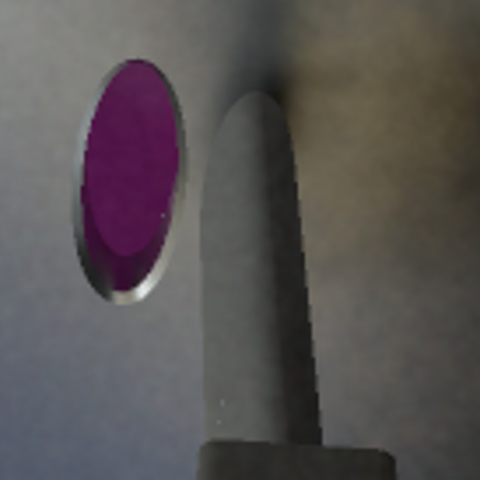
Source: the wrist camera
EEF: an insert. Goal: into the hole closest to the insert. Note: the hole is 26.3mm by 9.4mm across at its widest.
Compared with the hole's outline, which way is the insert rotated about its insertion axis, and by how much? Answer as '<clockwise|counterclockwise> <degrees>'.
counterclockwise 3

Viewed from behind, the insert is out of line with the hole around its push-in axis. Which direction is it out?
Counterclockwise

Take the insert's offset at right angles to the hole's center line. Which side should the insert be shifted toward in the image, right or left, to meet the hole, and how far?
Left, 11.7 mm

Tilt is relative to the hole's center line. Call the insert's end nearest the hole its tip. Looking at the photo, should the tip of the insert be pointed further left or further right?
It should be pointed further right.
